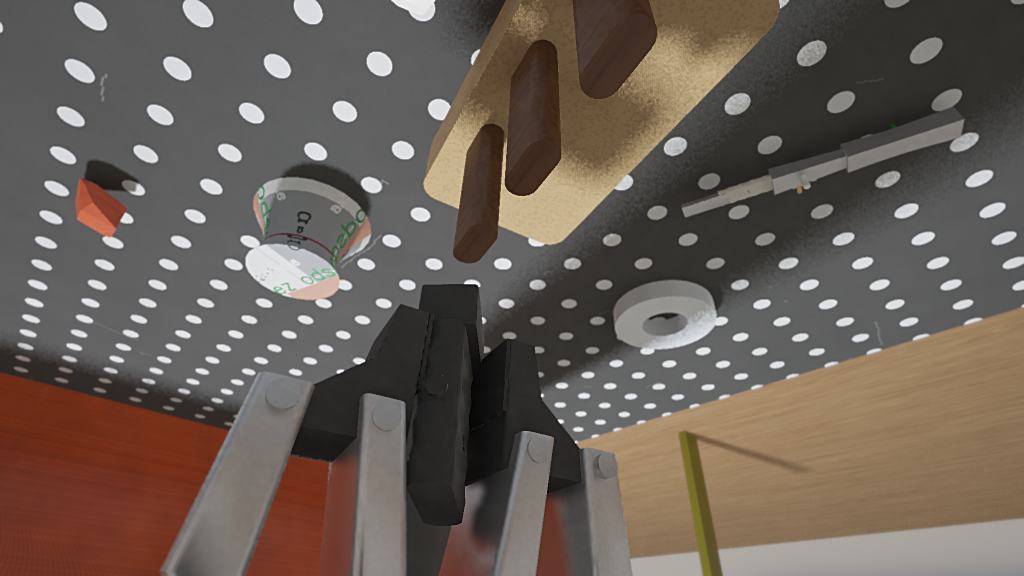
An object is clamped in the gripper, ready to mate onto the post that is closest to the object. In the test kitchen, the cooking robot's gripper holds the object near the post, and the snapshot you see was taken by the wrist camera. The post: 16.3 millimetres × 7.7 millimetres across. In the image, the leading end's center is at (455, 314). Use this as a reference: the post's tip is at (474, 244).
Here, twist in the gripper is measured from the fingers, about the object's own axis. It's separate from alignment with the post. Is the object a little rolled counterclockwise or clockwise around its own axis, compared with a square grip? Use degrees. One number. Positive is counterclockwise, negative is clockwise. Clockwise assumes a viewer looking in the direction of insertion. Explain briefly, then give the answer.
Across its leading end, its midline runs from (428, 314) to (481, 314)
Square in the fingers, that would run from (430, 305) to (479, 322)
So it's rolled about 31° counterclockwise
Answer: 31

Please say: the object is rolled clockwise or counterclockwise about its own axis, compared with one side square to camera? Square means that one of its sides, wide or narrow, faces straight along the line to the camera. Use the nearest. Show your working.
Across its leading end, its midline runs from (428, 314) to (481, 314)
Square to the camera, that would run from (428, 311) to (481, 316)
So it's rolled about 10° counterclockwise
Answer: Counterclockwise

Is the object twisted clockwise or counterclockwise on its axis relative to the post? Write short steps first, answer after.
Across its leading end, its midline runs from (428, 314) to (481, 314)
Matched to the post, that would run from (430, 305) to (479, 322)
So it's rolled about 31° counterclockwise
Answer: Counterclockwise

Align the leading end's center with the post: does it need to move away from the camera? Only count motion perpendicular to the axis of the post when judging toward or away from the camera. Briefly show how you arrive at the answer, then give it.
Leading end at (455, 314), post at (474, 244)
Gap along the axis ≈ 23.7 mm
Pushed straight on, it lands at (464, 234)
Its miss has a component of 8.6 px toward the camera
Scale that way ≈ 2.66 px/mm
Offset = 8.6 / 2.66 = 3.2 mm
Answer: Yes

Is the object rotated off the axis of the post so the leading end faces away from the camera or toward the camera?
Away

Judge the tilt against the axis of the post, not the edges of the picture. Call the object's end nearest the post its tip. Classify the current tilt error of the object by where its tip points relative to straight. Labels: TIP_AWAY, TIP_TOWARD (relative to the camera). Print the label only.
TIP_AWAY

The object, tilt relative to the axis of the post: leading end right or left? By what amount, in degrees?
Left, 1°

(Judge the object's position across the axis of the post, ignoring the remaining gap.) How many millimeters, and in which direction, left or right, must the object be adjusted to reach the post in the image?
2.7 mm, right

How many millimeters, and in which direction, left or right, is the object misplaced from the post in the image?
2.7 mm, left
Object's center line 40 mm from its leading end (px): (436, 502)
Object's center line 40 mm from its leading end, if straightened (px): (431, 508)
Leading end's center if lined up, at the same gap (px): (466, 323)
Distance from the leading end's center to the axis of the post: 4.2 mm
